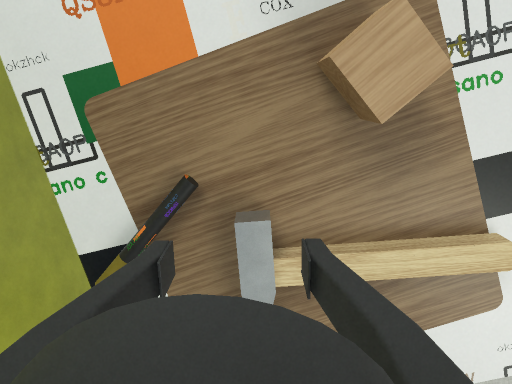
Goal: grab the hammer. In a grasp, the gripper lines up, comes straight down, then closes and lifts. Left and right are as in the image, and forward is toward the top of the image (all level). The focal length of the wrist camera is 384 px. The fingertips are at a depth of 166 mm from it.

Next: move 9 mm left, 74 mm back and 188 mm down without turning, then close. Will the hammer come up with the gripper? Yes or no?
No

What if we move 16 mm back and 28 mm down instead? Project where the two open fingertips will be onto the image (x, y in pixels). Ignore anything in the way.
[187, 264] and [294, 262]

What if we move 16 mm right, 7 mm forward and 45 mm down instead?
[221, 210] and [322, 209]

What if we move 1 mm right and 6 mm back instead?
[176, 270] and [302, 268]

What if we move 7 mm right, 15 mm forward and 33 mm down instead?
[201, 204] and [310, 202]
